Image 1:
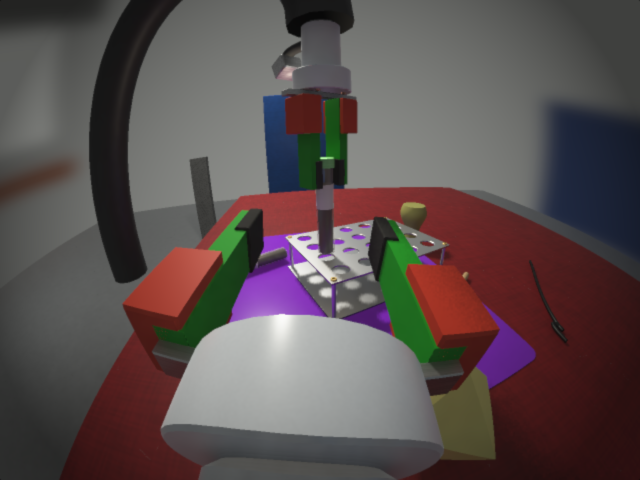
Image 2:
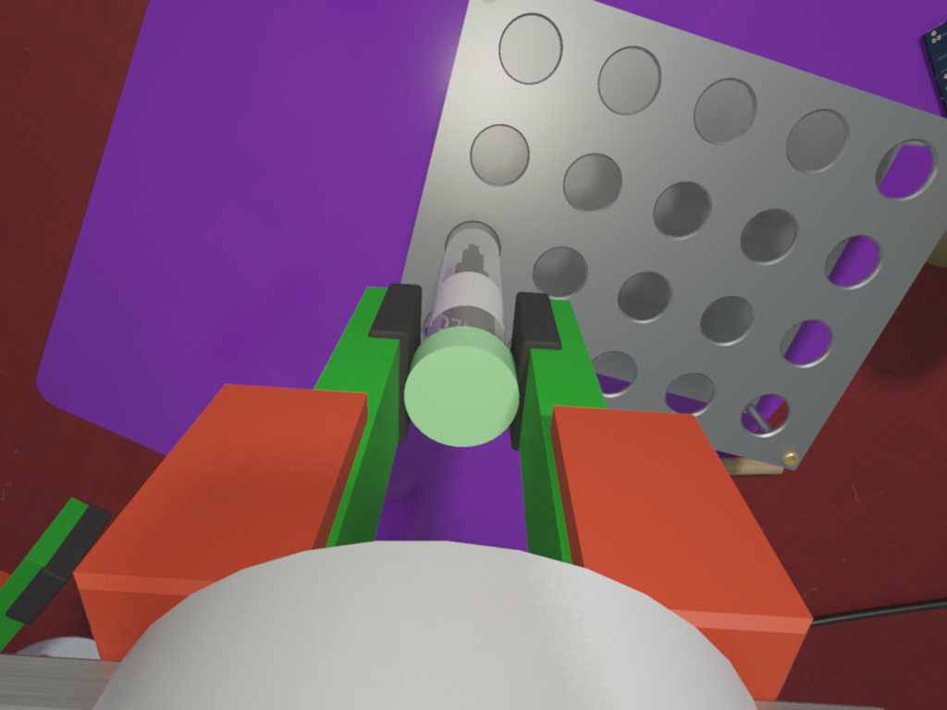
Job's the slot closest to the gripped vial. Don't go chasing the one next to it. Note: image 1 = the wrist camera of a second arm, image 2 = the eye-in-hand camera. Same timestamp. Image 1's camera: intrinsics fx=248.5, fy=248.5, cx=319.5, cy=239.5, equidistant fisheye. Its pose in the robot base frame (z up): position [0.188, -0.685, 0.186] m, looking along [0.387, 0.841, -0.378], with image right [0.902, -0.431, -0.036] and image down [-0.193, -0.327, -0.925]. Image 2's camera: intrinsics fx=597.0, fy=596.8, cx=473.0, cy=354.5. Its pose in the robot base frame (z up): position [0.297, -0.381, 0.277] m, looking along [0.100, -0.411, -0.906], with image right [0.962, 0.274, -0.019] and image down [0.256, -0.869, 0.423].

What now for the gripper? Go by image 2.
It's lined up and straight, so guide it straight in.
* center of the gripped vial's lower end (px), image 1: (326, 251)
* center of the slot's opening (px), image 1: (326, 256)
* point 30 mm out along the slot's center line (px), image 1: (325, 233)
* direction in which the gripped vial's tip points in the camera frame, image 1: [0.04, 0.93, 0.38]
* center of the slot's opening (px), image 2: (472, 248)
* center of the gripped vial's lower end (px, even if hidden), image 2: (472, 253)
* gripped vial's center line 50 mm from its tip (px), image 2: (469, 298)
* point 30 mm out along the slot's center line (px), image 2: (471, 272)
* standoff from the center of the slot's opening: 6.7 mm
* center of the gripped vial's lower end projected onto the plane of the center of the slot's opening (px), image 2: (472, 249)
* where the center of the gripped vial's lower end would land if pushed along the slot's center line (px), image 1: (326, 256)
